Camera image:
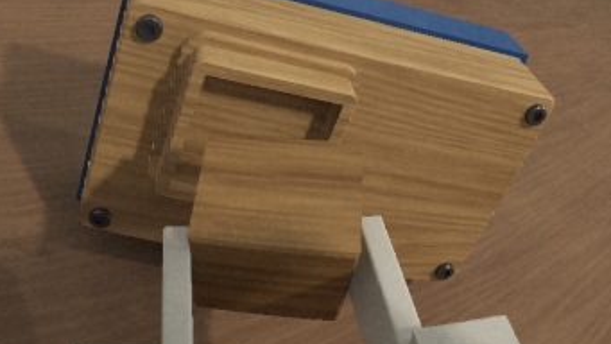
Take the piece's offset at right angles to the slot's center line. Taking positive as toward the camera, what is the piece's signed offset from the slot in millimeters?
-1.8 mm

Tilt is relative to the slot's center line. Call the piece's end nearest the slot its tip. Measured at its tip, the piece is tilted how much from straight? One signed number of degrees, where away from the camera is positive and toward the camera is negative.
-15°

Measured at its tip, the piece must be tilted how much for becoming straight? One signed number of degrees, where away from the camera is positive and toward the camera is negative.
+15°

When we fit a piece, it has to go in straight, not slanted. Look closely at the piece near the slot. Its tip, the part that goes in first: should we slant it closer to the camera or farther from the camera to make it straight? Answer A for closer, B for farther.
B

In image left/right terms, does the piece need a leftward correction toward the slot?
Yes

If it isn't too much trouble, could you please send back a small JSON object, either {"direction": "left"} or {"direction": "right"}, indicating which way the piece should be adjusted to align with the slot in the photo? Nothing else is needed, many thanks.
{"direction": "left"}

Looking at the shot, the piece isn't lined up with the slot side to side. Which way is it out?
Right

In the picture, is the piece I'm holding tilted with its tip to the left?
No

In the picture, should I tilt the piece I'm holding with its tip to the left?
Yes

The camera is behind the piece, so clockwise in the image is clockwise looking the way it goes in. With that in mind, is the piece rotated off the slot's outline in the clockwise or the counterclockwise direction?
It's rotated off in the counterclockwise direction.

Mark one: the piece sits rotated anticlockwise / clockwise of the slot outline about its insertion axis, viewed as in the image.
anticlockwise
